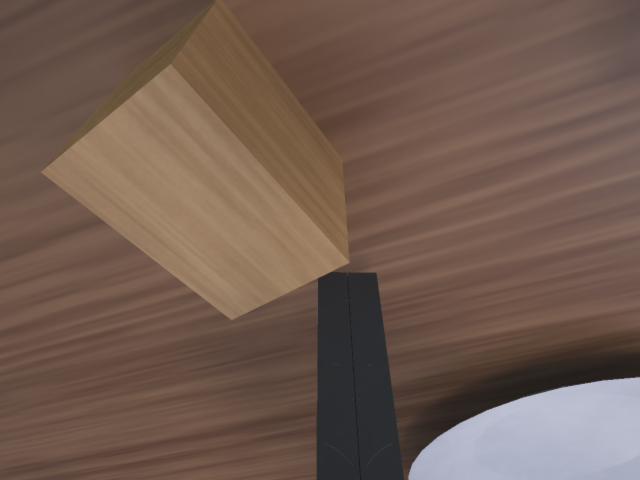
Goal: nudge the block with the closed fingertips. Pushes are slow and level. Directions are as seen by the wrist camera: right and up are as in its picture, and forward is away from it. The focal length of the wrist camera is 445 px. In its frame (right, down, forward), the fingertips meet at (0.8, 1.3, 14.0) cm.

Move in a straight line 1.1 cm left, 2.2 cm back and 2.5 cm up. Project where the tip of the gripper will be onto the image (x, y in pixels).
(308, 195)

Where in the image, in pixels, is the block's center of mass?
(225, 163)

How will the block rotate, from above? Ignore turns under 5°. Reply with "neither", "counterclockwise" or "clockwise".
counterclockwise
